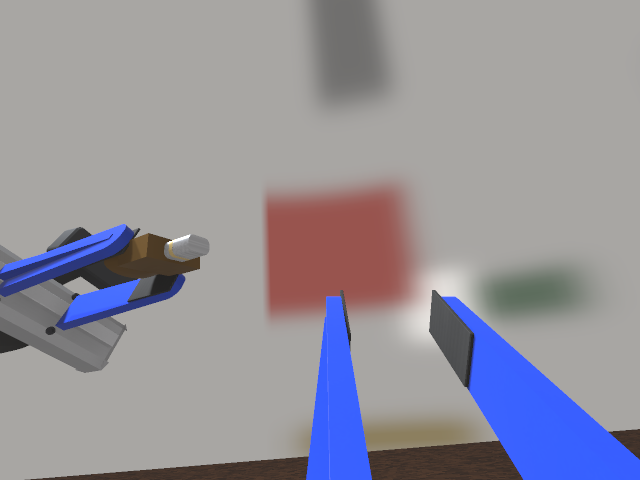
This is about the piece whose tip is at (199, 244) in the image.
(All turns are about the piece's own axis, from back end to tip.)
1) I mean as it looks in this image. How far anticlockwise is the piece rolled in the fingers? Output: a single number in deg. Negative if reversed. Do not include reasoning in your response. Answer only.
27.5
